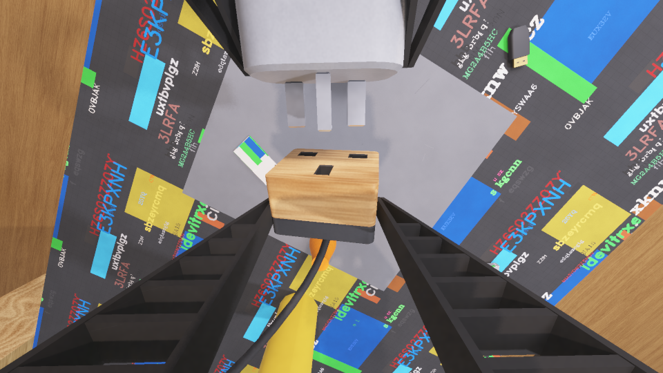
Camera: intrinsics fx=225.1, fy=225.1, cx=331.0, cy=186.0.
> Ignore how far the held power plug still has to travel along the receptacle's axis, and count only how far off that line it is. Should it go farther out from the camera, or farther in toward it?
Farther out from the camera, 7.1 mm.
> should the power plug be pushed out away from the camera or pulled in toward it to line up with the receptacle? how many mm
pushed out away from the camera, 7.1 mm
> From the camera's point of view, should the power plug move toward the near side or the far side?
Toward the far side.
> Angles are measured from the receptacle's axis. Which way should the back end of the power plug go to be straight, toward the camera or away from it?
Toward the camera, by 8°.
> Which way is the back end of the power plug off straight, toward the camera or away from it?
Away from the camera, by 8°.
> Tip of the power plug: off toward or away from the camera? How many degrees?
Toward, 8°
